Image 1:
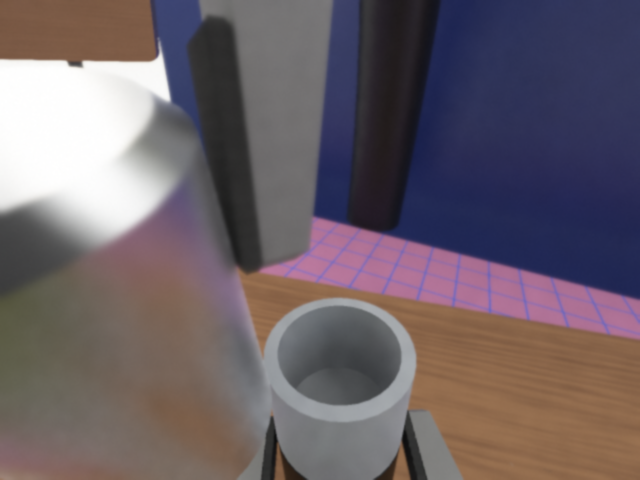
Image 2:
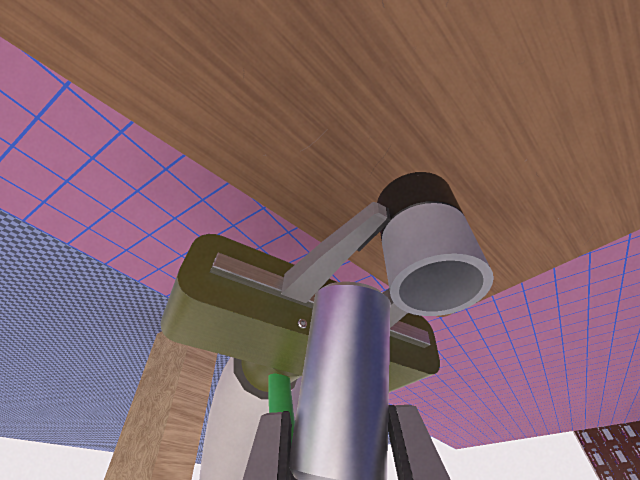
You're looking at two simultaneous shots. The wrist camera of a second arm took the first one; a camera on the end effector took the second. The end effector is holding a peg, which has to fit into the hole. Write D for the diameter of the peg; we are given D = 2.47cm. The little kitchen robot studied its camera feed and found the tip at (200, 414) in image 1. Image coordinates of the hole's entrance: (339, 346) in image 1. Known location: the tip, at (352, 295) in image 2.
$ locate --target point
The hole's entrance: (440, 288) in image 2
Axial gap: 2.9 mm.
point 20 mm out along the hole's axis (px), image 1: (339, 273)
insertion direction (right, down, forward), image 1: [0.02, 0.86, 0.51]
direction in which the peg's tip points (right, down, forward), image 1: [-0.03, 0.69, 0.72]
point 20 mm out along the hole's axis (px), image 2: (457, 343)
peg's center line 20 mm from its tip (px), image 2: (346, 357)
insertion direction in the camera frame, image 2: [0.02, -0.69, 0.72]
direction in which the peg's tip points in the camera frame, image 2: [0.13, -0.84, 0.52]
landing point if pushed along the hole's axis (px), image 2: (352, 288)
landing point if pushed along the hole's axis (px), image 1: (204, 423)
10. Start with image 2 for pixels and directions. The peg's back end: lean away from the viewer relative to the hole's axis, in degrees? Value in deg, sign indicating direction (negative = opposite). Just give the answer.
12
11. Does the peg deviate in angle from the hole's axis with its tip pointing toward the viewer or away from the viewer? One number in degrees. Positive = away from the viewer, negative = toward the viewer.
-12
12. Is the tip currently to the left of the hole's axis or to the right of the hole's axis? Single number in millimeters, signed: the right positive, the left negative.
-29
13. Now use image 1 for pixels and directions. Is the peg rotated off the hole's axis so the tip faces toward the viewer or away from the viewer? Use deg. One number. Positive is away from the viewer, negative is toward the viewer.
16
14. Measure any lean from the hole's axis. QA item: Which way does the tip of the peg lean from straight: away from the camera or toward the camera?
The tip leans 16° away from the camera.
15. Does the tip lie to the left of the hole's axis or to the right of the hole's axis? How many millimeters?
28 mm left
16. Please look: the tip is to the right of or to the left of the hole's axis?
left
